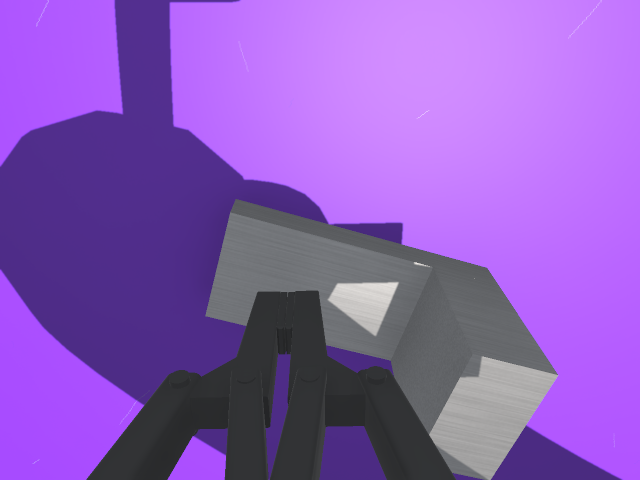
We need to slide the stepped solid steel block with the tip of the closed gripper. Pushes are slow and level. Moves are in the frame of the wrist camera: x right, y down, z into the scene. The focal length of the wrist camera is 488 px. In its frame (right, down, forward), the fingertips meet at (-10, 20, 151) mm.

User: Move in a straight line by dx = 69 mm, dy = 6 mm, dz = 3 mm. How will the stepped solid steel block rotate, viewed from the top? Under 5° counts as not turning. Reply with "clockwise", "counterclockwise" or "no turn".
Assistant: clockwise
